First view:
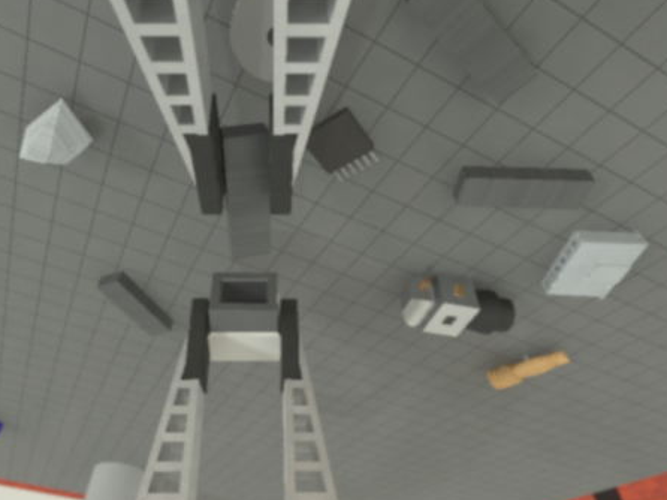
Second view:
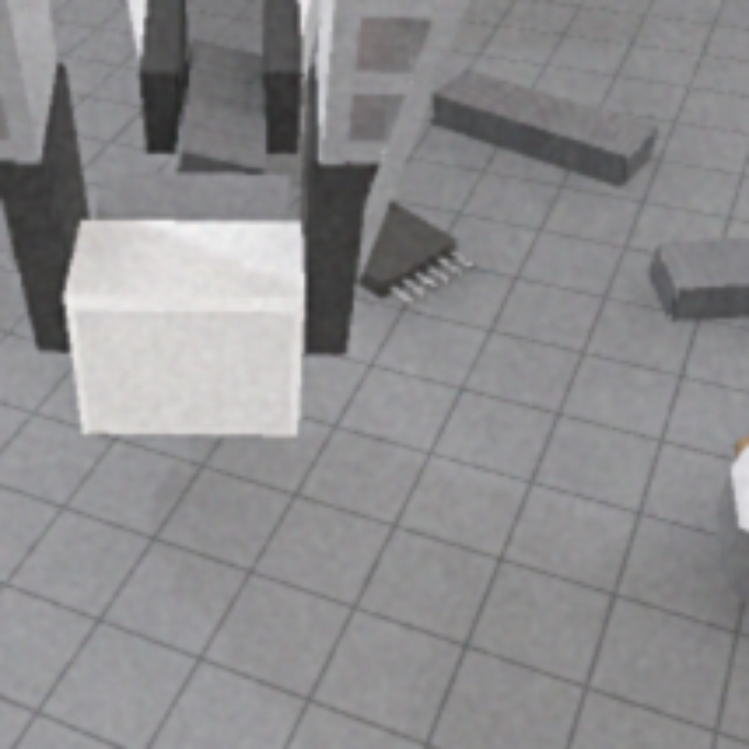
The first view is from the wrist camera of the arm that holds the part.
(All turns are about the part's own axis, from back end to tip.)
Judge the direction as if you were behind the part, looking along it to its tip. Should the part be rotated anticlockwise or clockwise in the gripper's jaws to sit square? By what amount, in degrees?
14° clockwise
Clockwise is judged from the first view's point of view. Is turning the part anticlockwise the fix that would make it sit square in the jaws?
No
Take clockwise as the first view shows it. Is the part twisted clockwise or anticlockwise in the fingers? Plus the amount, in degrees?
14° anticlockwise
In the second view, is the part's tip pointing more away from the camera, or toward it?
Toward
